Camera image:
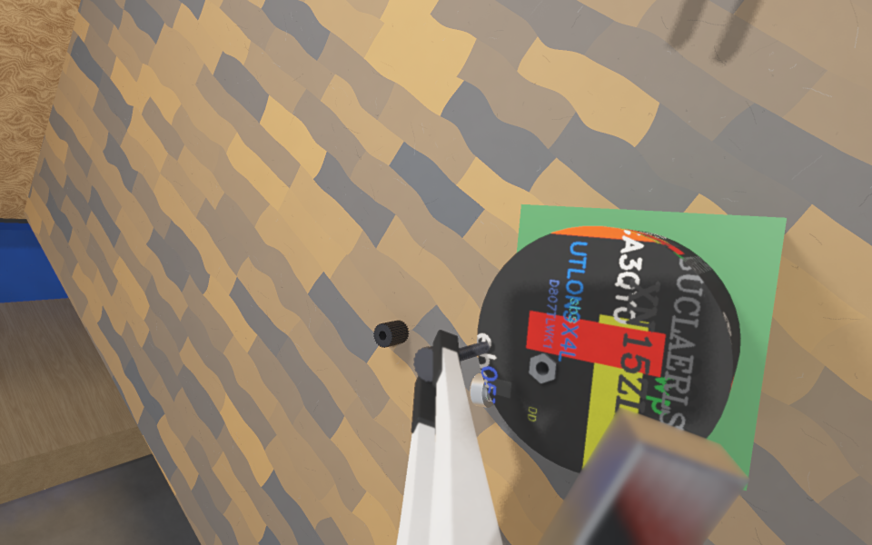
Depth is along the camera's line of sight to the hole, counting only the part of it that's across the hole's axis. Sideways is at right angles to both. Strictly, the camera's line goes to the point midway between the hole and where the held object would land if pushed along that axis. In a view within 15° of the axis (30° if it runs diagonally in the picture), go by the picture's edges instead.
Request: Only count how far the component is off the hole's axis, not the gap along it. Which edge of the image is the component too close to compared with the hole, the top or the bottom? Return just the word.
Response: top

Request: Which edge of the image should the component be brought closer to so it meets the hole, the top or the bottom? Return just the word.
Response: bottom

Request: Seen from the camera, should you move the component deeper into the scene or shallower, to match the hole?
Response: Shallower

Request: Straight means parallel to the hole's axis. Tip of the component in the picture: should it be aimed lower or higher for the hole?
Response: higher

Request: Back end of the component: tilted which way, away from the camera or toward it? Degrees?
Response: Away from the camera, 4°
